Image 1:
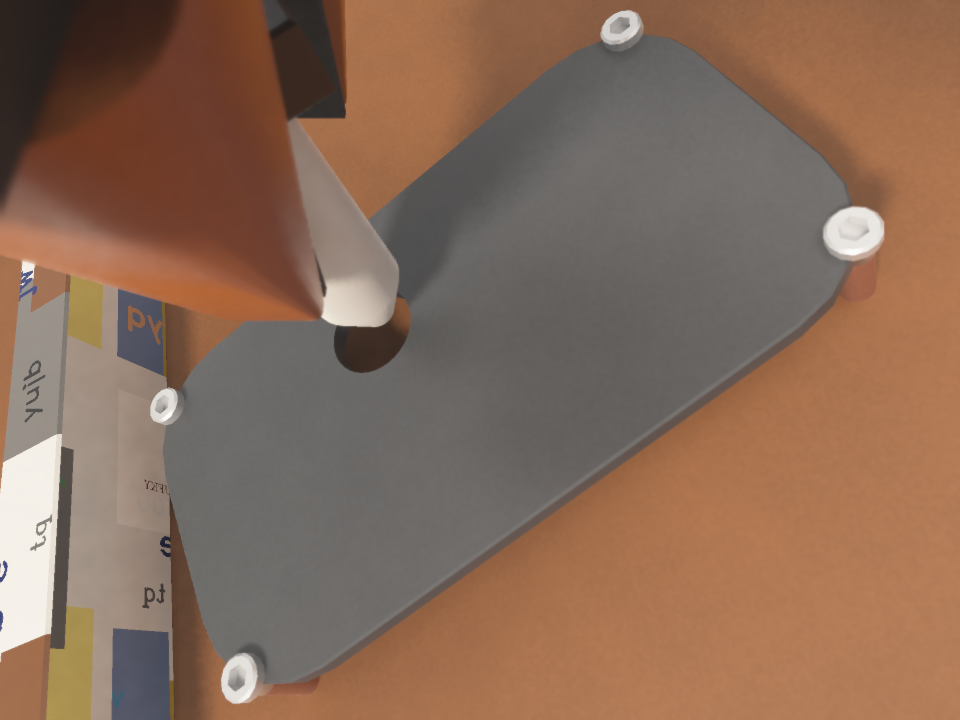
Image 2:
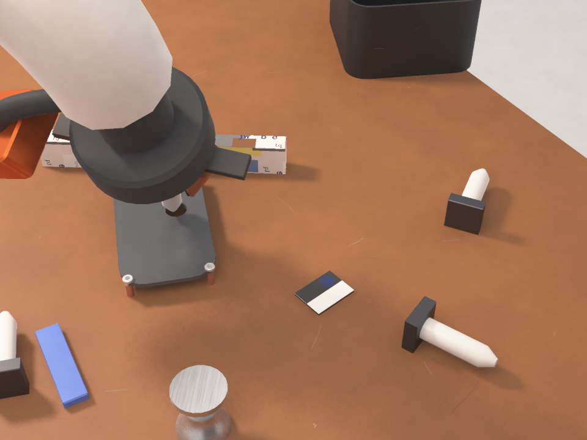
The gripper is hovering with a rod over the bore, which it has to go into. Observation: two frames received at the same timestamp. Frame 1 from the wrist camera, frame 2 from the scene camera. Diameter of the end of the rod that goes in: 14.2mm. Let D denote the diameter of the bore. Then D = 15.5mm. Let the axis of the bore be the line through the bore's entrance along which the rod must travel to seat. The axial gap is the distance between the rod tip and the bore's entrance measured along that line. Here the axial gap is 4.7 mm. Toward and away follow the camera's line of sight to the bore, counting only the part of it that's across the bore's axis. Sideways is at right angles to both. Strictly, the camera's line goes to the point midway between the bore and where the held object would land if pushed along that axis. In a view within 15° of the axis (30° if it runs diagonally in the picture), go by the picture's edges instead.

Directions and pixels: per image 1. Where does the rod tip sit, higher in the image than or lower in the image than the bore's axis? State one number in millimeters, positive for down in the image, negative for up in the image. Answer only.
-3.1
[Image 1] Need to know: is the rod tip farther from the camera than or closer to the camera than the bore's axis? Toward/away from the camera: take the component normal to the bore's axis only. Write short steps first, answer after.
Image 1: leading end at (378, 311), bore at (371, 329)
Image 2: leading end at (173, 208), bore at (176, 209)
Let g be the gap along the axis, d the offset away from image 1's camera, and s the offset downward in image 1
s ≈ -3.1 mm
In image 1 it looks 0.7 mm out along the axis: 0.68 g + 0.73 d + 0.01 s = 0.7
In image 2 it looks -1.9 mm across the axis (right is positive): 0.93 d - 0.36 s = -1.9
Solving: g = 4.6 mm, d = -3.2 mm
Answer: closer
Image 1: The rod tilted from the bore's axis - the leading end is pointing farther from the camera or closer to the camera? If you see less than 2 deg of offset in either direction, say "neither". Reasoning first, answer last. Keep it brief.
Leading end at (378, 311)
20 mm back along its center line: (320, 241)
If it were straight, that would be at (298, 253)
The difference has a component of 8.8 px closer to the camera
At about 4.79 px/mm, that's 8.8 / 4.79 = 1.8 mm
Its rear end leans asin(1.8 / 20) = 5° that way, so its leading end points farther from the camera
Answer: farther
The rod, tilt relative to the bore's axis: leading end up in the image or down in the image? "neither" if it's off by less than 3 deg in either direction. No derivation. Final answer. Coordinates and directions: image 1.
down
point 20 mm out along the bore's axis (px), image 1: (294, 276)
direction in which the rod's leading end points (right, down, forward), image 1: [0.28, 0.43, 0.86]
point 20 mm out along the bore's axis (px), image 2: (173, 188)
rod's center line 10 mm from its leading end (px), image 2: (171, 199)
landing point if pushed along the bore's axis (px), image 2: (173, 213)
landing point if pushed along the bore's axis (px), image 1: (394, 323)
